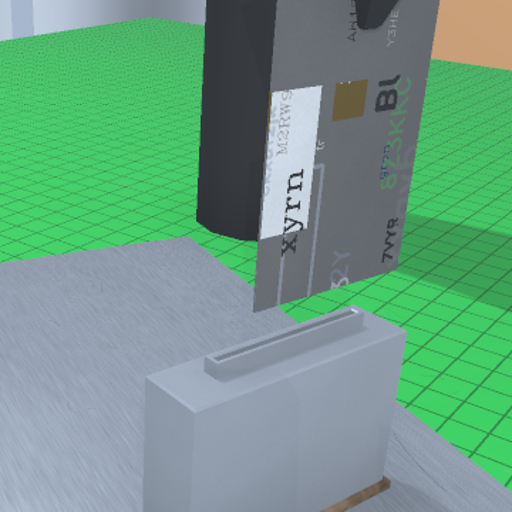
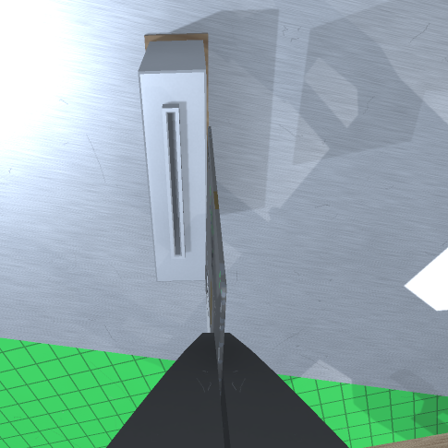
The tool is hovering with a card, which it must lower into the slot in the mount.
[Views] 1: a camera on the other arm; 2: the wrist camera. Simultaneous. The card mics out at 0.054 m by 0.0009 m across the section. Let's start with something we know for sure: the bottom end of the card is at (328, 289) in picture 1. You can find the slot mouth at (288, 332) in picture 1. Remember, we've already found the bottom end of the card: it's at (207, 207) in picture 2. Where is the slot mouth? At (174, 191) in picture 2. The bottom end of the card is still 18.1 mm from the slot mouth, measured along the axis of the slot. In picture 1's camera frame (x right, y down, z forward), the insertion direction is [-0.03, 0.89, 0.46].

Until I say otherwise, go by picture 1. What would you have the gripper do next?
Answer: Shift the card 10 mm left and 7 mm away from the camera. Then slide it straight in.
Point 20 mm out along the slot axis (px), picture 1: (295, 270)
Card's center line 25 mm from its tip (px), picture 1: (339, 203)
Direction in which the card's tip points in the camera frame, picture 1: [-0.03, 0.89, 0.46]
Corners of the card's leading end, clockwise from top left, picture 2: (207, 130), (210, 130), (207, 271), (205, 271)
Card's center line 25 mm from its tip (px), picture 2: (209, 244)
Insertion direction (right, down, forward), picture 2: [0.00, -0.62, 0.78]
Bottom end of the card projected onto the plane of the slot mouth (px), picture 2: (206, 186)
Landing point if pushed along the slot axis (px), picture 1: (321, 347)
